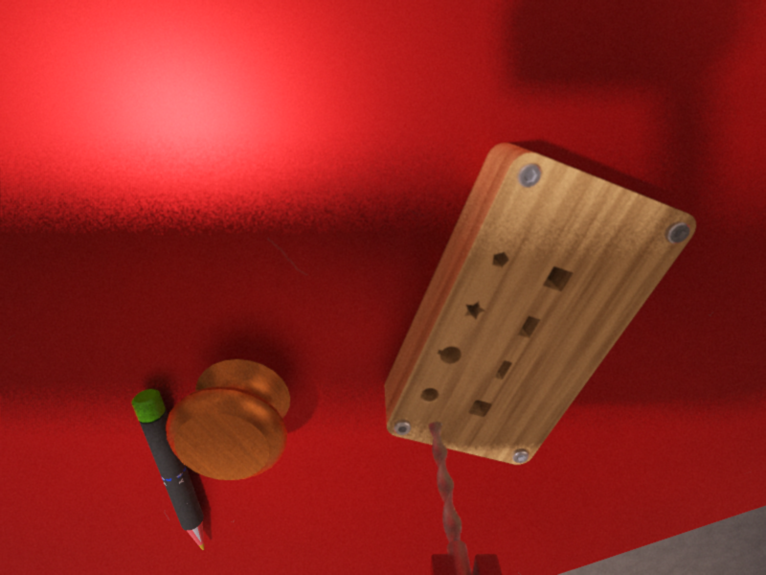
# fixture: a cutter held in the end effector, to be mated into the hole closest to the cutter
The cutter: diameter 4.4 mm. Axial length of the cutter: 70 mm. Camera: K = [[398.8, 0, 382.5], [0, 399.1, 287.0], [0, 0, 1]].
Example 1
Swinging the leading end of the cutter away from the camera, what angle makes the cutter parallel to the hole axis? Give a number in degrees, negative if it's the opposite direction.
-3

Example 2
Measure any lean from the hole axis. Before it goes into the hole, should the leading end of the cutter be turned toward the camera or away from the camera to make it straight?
toward

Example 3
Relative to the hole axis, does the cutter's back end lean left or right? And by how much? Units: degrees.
Left, 1°

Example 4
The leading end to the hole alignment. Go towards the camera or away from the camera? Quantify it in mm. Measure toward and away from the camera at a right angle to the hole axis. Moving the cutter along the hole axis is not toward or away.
Towards, 1 mm
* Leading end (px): [435, 424]
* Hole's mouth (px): [429, 395]
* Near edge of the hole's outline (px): [428, 388]
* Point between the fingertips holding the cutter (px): [461, 573]
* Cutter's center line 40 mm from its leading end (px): [457, 550]
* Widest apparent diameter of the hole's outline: 17 px
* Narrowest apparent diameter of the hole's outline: 13 px
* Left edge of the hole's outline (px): [421, 396]
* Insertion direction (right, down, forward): [-0.03, -0.44, 0.90]
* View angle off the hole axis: 42°
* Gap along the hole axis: 12 mm
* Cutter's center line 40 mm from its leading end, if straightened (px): [461, 556]
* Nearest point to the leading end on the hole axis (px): [435, 422]
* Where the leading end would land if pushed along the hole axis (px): [429, 397]
